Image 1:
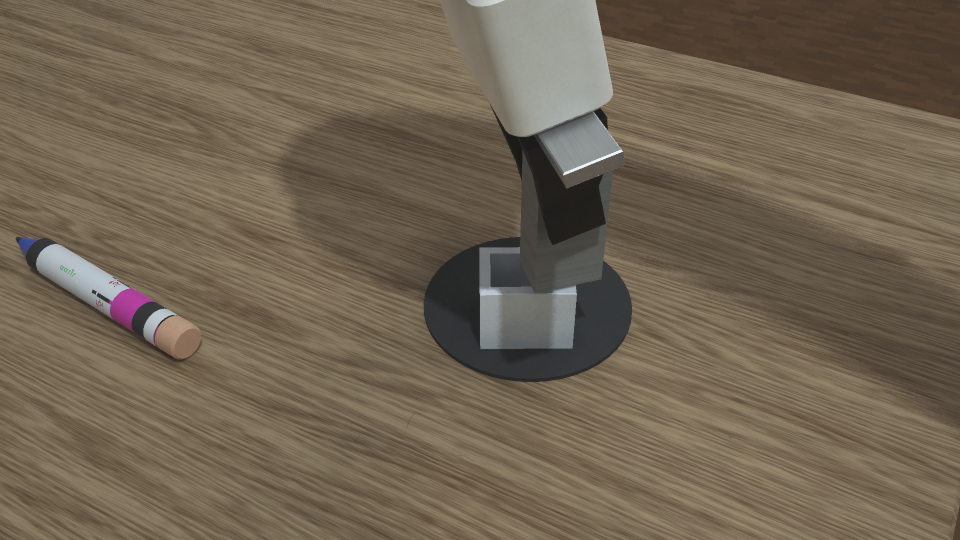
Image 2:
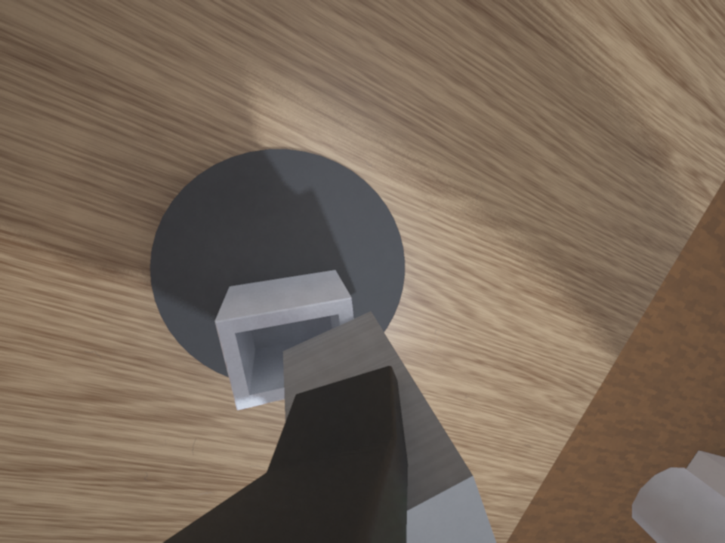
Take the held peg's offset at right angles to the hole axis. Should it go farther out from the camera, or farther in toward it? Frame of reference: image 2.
Farther in toward the camera, 3.3 mm.

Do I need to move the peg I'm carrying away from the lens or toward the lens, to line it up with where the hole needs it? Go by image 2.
I need to move it toward the lens.

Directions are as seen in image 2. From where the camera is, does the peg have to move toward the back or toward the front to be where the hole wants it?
front

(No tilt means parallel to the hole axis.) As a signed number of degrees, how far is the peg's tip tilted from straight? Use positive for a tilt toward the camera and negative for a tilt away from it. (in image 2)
+2°

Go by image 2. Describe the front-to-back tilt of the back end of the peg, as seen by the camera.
Leaning away from the camera

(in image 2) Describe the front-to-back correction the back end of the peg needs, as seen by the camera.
Leaning toward the camera

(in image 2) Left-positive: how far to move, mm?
13.2 mm

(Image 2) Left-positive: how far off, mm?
-13.2 mm

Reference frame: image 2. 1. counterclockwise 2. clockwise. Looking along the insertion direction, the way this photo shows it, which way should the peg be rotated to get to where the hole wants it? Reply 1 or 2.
2
